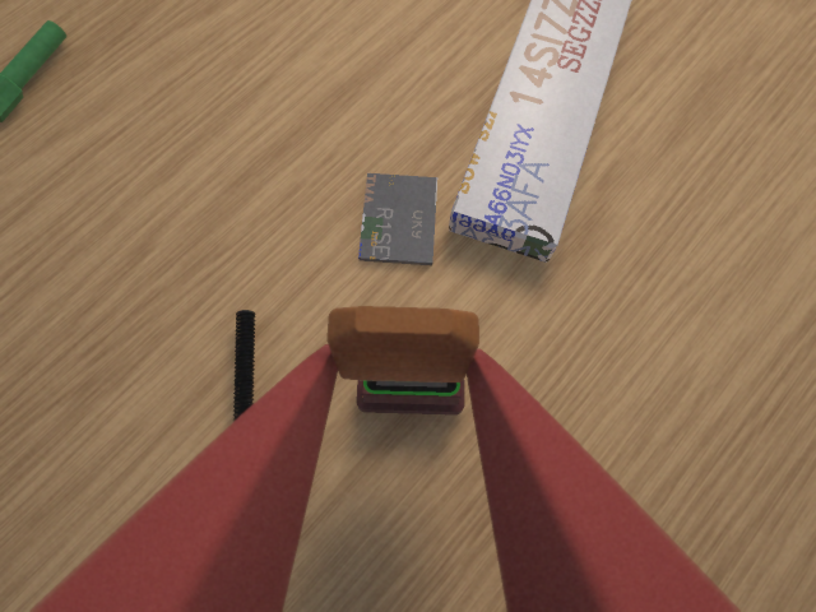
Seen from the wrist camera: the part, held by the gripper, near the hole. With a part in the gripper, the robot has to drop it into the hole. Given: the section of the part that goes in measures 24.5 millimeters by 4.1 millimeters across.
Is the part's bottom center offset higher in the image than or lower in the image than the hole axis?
Lower
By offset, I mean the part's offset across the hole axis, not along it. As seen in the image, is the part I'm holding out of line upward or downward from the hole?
downward
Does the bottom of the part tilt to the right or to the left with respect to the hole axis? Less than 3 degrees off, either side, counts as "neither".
neither
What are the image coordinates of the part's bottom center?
[402, 374]
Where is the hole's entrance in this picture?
[411, 383]
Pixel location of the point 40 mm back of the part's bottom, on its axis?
[403, 324]
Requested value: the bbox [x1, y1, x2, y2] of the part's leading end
[354, 364, 449, 383]
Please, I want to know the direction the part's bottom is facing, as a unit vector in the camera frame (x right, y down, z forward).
[-0.02, 0.34, 0.94]
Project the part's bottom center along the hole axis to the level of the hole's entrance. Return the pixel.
[401, 386]
